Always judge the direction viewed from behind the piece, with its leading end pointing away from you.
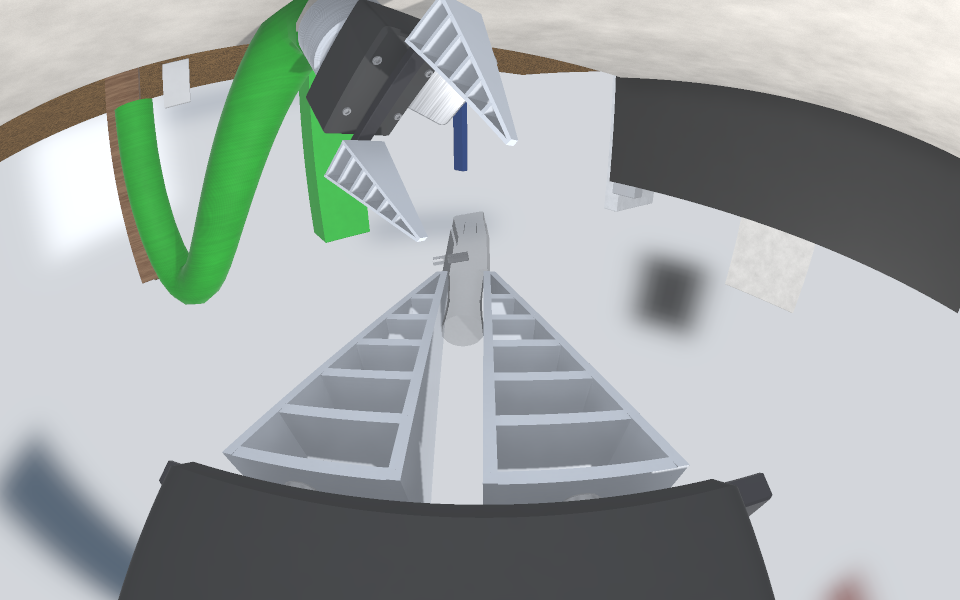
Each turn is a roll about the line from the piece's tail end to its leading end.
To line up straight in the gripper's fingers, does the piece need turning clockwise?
Yes
